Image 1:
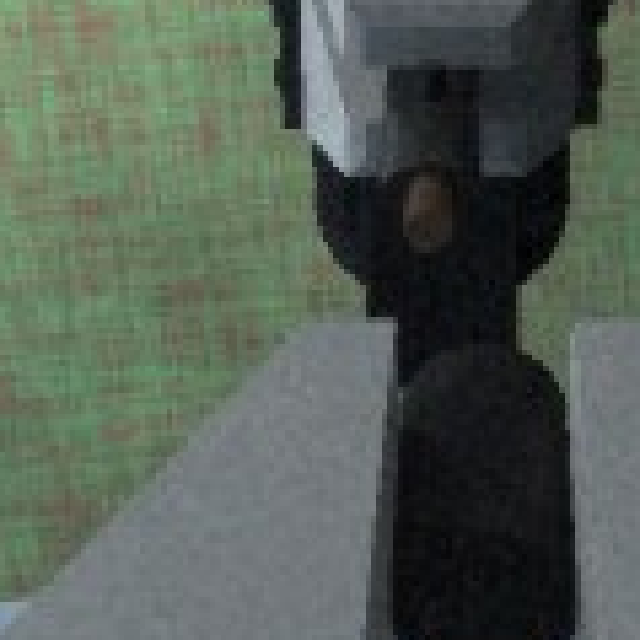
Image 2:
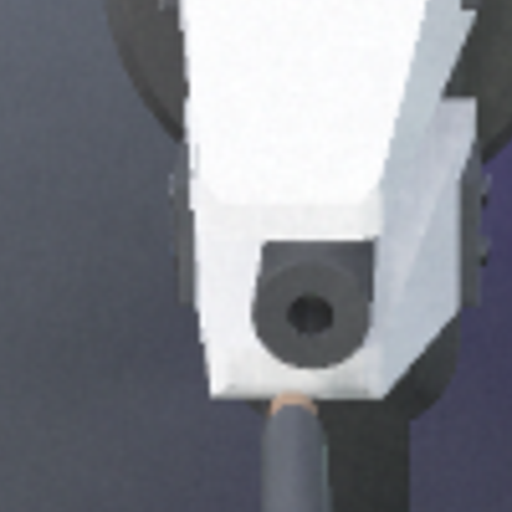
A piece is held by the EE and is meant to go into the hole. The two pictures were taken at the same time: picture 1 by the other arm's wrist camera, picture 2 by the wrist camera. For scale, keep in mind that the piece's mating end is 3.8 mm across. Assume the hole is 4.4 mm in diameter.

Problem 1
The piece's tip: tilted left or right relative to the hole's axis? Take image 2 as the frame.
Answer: left
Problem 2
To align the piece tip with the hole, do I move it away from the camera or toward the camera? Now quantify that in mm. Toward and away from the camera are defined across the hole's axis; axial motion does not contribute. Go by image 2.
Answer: 4 mm away
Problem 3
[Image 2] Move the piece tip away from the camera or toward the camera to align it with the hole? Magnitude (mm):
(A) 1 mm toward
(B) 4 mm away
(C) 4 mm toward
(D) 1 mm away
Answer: B
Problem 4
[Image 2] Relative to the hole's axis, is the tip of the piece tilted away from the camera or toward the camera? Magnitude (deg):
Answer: 1° away
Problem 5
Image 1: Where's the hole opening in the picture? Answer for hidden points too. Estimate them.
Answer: [484, 414]
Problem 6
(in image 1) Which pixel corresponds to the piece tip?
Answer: [429, 230]
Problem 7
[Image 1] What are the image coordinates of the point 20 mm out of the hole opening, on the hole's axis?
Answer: [484, 284]
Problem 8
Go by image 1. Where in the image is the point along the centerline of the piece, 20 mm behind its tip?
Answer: [431, 148]
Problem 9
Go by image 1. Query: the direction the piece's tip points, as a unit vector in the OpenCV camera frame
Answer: [0.01, 0.42, -0.91]
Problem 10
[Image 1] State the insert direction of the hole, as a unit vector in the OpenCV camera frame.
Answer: [0.00, 0.48, -0.88]
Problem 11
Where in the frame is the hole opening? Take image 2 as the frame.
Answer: [310, 316]
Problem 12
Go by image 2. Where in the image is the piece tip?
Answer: [292, 410]
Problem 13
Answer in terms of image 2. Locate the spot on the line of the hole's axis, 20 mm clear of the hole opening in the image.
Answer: [298, 406]
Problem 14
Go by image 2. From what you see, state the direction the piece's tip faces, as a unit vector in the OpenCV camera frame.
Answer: [-0.03, -0.50, 0.87]
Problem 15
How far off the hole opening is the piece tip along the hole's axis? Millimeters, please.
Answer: 30 mm
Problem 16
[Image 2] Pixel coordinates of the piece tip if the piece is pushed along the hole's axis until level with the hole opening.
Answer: [311, 273]
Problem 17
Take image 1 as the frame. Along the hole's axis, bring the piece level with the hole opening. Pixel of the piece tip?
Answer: [421, 416]
